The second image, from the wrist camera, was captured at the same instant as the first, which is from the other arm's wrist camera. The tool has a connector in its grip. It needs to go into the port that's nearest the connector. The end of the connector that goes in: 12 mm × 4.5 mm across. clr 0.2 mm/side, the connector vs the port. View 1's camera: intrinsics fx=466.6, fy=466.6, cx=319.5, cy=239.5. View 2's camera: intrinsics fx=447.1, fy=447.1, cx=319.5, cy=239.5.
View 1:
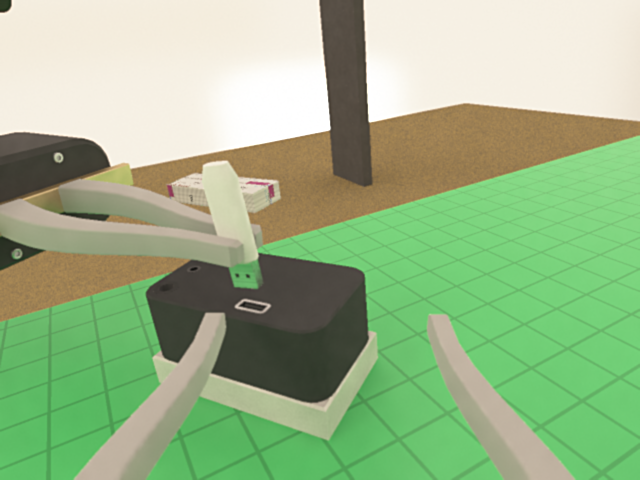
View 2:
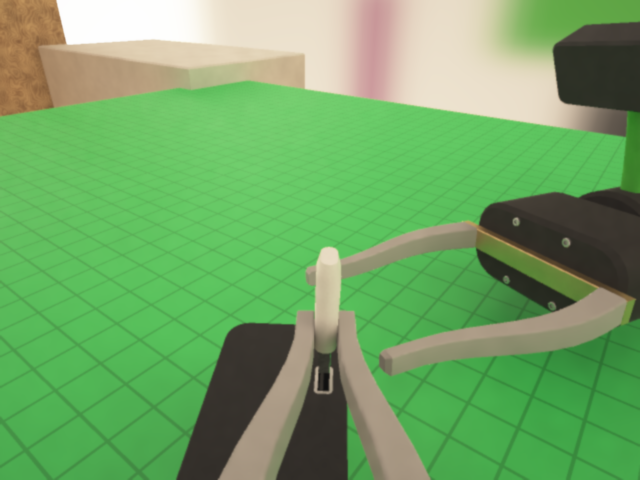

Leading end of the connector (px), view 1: [249, 285]
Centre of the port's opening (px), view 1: [252, 306]
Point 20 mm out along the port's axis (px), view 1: [245, 263]
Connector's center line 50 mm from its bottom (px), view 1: [216, 167]
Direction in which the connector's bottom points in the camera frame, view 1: [0.18, 0.91, 0.38]
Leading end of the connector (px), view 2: [324, 361]
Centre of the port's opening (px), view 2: [323, 379]
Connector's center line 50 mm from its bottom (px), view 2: [329, 259]
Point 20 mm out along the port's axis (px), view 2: [324, 341]
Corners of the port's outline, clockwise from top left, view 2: [318, 368], [330, 368], [329, 391], [317, 391]
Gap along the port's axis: 10.0 mm
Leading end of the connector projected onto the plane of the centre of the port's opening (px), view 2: [323, 379]
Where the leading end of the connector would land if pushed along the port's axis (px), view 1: [252, 306]
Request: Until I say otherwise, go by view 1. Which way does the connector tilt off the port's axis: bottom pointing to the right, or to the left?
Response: Right
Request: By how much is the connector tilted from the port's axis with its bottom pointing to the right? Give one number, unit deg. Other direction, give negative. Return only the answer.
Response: 5
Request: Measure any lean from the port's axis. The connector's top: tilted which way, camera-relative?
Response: Away from the camera.
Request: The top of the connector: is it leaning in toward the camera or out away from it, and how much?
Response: Out away from the camera, 2 degrees
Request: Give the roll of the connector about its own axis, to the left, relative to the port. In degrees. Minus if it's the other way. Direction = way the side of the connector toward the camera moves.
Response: -2
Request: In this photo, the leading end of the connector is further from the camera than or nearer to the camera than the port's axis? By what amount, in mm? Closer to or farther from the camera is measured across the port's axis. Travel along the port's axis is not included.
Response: Further, 0.1 mm
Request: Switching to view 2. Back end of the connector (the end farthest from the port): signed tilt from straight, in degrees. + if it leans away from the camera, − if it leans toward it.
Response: -5°
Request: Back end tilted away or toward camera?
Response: toward
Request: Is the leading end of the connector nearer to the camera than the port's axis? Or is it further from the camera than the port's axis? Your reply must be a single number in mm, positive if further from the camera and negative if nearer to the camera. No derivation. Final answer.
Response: -0.1
